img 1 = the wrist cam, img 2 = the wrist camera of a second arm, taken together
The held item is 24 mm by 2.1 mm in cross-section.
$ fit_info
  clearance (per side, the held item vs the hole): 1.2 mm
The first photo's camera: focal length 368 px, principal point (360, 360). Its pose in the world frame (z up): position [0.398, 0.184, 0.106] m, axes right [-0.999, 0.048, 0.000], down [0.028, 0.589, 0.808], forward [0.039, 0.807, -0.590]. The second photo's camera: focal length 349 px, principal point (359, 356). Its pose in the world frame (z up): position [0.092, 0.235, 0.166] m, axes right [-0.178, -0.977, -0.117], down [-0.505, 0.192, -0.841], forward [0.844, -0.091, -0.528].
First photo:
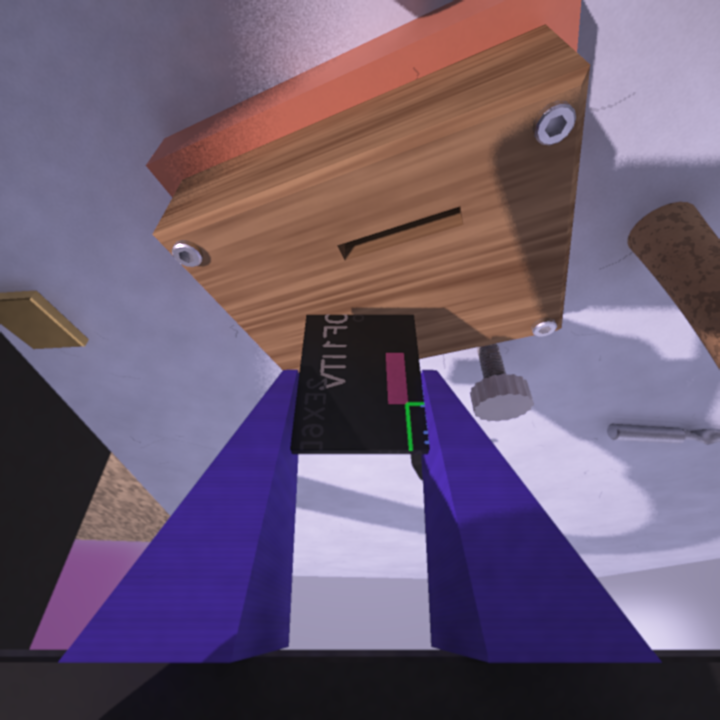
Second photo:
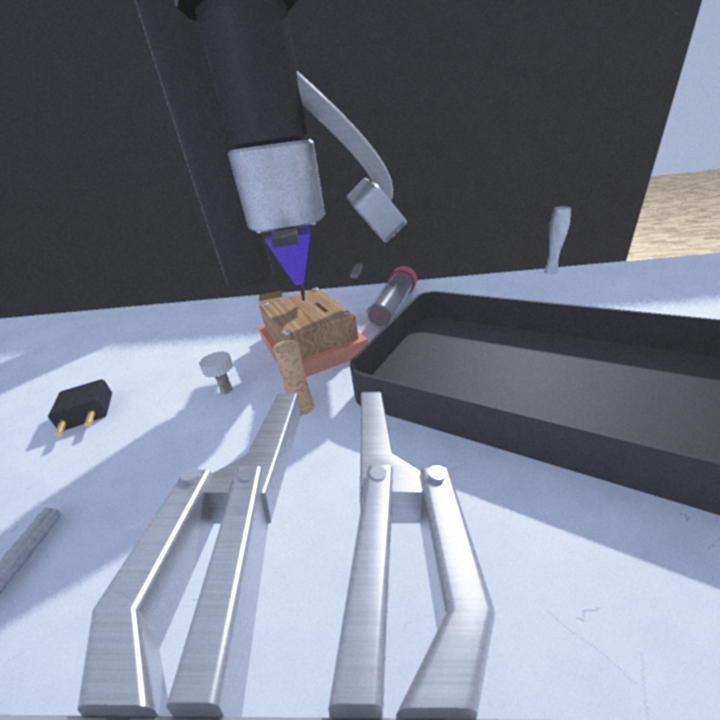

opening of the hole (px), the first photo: (398, 235)
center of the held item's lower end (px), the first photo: (360, 317)
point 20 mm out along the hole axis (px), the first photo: (405, 303)
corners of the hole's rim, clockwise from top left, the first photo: (336, 245), (460, 206), (463, 224), (344, 260)
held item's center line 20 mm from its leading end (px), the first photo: (360, 393)
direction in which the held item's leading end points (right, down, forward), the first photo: [0.00, -0.80, 0.60]
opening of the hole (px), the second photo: (321, 307)
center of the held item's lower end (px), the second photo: (303, 296)
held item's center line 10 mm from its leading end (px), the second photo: (301, 285)
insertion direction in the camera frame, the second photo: [0.12, 0.84, 0.53]
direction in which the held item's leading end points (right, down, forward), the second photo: [0.11, 0.84, 0.53]
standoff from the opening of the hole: 10.2 mm
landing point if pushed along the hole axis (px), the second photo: (305, 306)
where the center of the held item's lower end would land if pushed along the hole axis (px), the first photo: (360, 285)
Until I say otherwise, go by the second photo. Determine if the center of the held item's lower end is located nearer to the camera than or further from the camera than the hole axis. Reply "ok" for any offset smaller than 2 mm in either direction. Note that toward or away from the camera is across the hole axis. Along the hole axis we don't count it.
further
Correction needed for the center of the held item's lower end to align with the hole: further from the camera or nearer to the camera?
nearer
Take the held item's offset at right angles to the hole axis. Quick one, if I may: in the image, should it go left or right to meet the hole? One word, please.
right
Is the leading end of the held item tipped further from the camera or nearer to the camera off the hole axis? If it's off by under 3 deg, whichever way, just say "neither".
neither
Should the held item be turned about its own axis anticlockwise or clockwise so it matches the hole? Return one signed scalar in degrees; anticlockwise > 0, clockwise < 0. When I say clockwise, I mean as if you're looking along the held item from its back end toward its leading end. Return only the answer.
20
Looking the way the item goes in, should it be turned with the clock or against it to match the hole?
Against it
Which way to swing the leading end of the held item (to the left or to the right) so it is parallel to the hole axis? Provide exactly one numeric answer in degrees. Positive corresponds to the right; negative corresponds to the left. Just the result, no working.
0
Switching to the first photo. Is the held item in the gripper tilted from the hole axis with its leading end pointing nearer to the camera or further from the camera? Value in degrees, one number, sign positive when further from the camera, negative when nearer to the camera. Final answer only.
0
